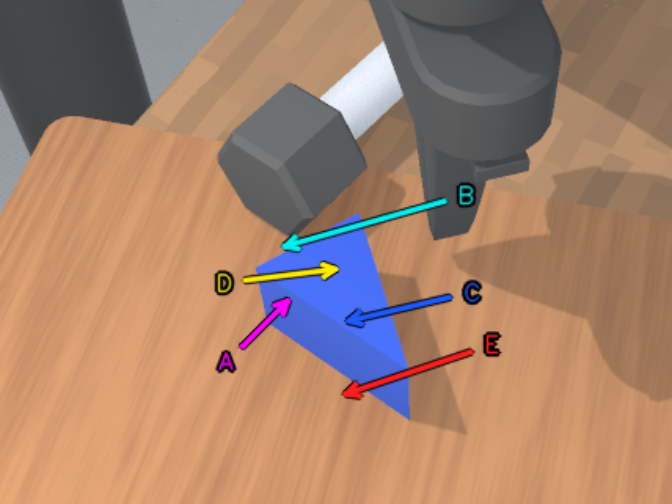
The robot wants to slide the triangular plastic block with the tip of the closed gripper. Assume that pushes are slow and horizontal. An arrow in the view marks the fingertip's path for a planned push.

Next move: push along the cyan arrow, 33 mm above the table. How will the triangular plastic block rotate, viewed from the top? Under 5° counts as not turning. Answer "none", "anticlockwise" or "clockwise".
anticlockwise
